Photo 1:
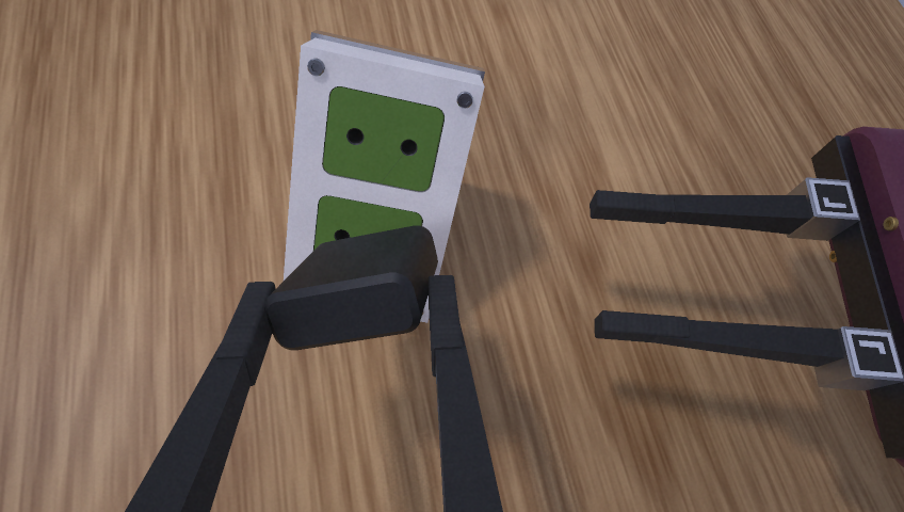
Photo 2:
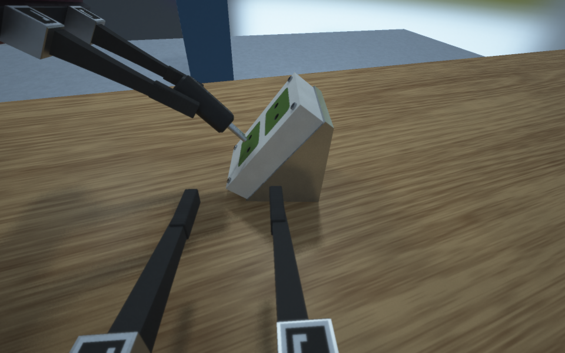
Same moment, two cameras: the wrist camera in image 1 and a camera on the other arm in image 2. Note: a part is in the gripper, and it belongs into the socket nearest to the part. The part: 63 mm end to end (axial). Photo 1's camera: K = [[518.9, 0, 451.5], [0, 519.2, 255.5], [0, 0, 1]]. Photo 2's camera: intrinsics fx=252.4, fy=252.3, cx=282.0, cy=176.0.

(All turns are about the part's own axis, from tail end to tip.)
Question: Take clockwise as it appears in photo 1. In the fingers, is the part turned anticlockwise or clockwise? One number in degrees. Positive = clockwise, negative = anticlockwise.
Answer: -12
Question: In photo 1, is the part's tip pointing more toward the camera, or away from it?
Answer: Away
